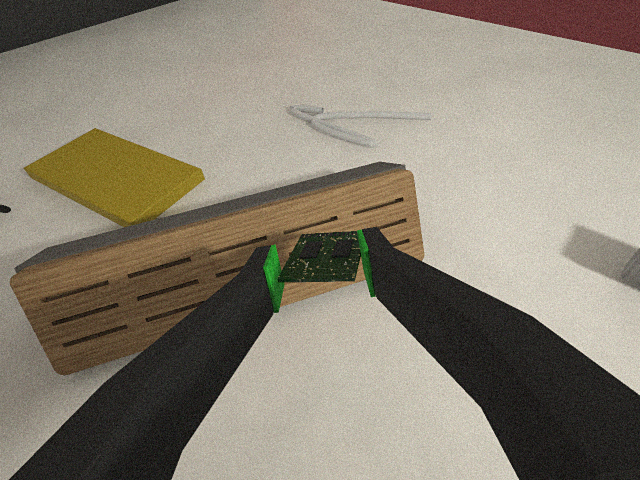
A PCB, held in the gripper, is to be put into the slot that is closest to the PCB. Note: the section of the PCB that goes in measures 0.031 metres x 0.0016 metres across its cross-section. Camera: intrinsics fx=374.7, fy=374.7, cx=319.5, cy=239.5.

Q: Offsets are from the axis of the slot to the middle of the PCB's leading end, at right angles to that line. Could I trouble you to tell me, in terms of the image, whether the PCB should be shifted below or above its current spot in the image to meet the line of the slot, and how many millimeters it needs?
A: Below, 4 mm

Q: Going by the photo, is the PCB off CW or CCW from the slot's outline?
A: It's off 2° CW.

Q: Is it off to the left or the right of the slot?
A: right

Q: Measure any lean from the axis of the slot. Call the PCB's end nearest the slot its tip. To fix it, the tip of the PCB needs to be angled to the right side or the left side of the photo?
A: It needs to be angled to the left side.

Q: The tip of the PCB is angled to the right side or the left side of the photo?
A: It is angled to the right side.

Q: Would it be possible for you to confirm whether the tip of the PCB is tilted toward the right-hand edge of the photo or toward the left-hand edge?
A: It is tilted toward the right-hand edge.

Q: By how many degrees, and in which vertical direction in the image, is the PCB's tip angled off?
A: 15° up

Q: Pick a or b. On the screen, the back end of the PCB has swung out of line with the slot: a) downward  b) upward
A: a

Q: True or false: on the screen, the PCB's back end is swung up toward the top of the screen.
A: False
